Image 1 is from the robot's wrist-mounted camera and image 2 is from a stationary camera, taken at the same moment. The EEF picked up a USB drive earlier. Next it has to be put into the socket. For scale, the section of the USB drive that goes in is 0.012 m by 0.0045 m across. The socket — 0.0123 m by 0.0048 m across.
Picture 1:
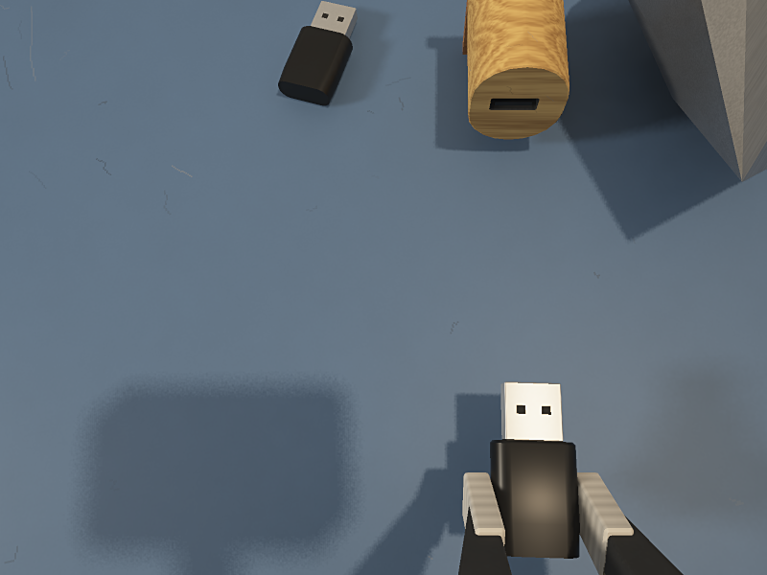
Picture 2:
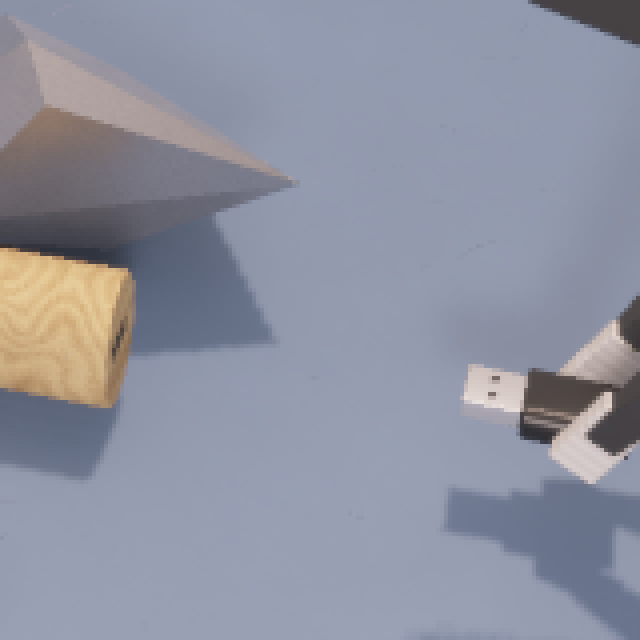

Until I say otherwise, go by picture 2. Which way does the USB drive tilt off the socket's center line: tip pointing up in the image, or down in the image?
up
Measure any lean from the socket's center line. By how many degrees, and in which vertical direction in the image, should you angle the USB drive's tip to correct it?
2° down
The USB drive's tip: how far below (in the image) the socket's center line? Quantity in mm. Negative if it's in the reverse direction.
-2.7
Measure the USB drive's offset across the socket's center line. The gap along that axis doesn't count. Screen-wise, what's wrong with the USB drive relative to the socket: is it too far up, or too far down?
It's too far up on the screen.
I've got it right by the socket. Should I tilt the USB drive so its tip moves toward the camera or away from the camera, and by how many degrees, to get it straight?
Tip away from the camera, 2°
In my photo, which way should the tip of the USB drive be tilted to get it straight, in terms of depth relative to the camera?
Away from the camera
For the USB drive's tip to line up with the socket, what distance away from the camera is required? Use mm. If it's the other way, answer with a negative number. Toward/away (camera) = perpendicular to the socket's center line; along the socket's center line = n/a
1.2
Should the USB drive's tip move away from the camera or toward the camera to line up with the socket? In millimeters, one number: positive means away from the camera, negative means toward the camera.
1.2
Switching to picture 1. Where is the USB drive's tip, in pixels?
(530, 383)
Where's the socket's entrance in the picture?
(513, 104)
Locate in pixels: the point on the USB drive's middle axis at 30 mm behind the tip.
(535, 533)
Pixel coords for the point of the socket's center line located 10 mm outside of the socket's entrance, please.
(515, 137)
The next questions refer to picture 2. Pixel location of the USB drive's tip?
(464, 389)
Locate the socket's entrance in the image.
(119, 338)
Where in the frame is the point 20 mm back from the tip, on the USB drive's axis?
(563, 410)
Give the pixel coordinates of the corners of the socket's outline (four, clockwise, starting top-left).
(126, 312), (126, 329), (112, 366), (112, 348)
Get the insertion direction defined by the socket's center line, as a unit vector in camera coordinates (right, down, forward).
[-0.95, -0.13, 0.27]
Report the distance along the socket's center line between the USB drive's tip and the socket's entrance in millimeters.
72.7 mm
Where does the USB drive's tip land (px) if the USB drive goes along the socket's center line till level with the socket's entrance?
(120, 326)
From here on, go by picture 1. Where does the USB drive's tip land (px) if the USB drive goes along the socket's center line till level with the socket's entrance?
(519, 97)
